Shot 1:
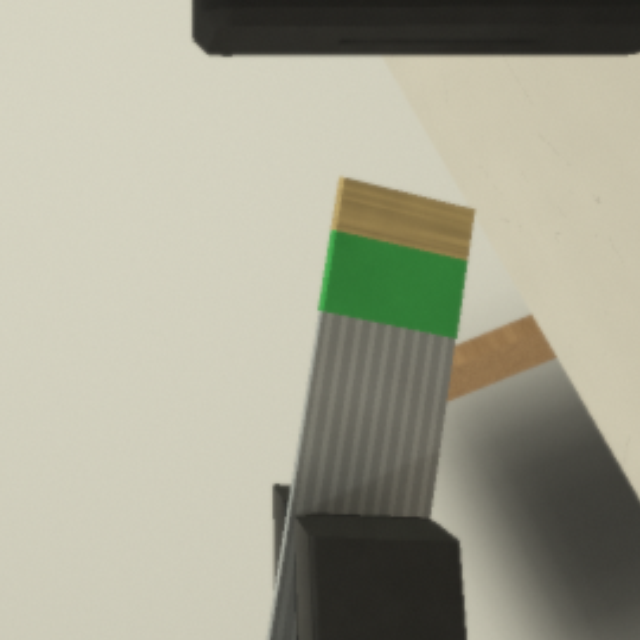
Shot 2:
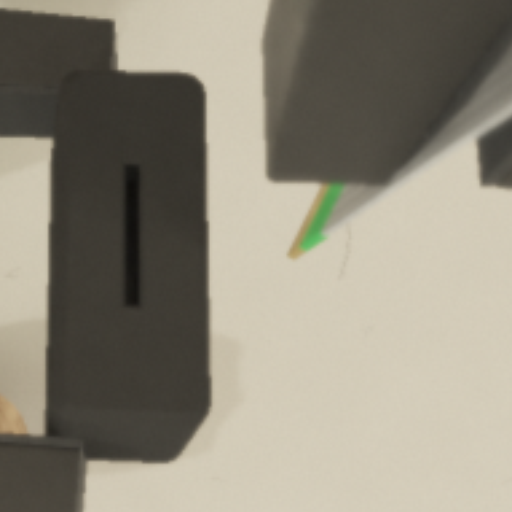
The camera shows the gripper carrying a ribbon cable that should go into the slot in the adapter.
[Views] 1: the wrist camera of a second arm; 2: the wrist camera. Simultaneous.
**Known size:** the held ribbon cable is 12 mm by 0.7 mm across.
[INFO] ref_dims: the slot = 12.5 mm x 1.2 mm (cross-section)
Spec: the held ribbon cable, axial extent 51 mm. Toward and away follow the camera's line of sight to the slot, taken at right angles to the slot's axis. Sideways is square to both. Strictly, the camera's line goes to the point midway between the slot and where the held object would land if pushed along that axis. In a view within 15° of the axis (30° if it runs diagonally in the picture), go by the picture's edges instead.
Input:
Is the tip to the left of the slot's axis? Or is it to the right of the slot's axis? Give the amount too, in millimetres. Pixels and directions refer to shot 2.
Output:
right, 12.2 mm
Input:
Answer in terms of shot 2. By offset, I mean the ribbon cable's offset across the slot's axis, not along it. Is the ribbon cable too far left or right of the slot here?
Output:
right
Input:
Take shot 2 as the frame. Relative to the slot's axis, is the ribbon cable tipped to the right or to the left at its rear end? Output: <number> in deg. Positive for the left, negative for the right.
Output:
-4.9
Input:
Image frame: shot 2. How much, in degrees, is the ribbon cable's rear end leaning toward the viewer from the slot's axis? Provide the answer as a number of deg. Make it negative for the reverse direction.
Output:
+9.6
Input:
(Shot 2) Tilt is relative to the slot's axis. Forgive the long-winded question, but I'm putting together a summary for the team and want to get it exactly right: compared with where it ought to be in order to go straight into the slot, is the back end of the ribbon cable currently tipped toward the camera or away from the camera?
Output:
Toward
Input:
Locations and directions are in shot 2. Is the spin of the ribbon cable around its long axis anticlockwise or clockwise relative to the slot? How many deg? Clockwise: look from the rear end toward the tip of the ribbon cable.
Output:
clockwise, 25.4 degrees
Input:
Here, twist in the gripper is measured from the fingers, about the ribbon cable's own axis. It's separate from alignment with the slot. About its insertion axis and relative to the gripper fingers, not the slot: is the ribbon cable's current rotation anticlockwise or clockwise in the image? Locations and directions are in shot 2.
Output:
clockwise
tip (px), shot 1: (408, 193)
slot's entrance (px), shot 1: (440, 41)
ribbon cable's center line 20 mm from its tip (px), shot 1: (368, 460)
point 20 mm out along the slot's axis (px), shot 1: (456, 350)
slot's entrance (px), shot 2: (132, 232)
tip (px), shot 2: (324, 188)
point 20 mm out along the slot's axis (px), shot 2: (163, 129)
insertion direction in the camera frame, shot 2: [0.04, 0.31, 0.95]
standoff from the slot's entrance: 9.2 mm
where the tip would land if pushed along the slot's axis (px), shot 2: (298, 231)
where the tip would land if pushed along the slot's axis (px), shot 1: (402, 74)
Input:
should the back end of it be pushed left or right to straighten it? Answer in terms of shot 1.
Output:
right
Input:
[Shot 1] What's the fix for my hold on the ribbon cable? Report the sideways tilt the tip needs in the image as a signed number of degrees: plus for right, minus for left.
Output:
-10.6°
